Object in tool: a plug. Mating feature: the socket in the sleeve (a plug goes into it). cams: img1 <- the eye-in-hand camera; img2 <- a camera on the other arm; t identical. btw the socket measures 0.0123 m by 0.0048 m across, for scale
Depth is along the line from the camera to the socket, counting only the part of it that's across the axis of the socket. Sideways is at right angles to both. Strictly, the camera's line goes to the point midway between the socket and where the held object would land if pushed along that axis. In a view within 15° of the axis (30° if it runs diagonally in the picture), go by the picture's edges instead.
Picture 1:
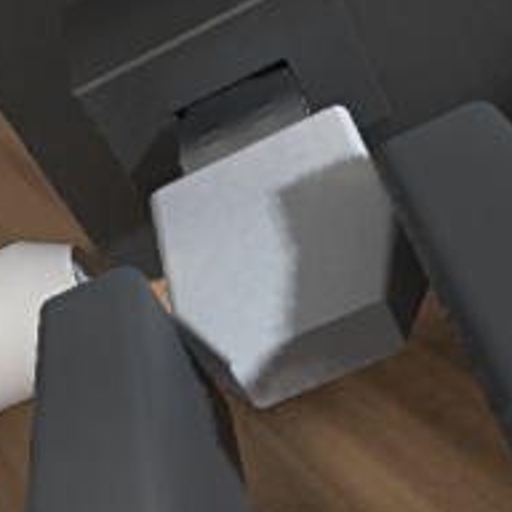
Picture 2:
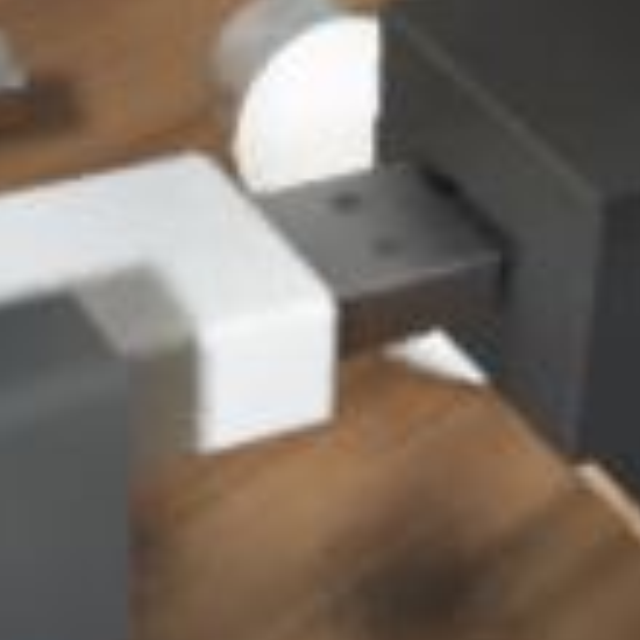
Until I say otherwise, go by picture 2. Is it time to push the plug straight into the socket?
Yes. It's lined up and straight, so push it straight in.
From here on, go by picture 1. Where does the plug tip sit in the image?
(237, 112)
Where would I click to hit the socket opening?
(235, 105)
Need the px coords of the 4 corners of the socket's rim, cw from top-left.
(166, 115), (285, 56), (304, 95), (187, 152)
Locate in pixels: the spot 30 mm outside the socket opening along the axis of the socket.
(300, 302)
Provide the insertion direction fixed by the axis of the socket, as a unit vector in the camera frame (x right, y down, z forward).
[-0.03, -0.61, 0.79]
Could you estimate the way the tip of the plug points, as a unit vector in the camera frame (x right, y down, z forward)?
[-0.03, -0.61, 0.79]
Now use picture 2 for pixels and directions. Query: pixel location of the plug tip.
(451, 237)
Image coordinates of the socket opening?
(469, 231)
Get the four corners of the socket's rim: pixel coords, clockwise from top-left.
(422, 148), (524, 247), (517, 318), (417, 217)
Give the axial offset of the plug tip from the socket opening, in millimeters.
1.2 mm
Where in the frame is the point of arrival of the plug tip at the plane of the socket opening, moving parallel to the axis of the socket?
(468, 232)
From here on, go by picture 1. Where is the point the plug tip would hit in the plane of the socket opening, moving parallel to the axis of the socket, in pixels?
(235, 106)
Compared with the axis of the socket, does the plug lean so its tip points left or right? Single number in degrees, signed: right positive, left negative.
0
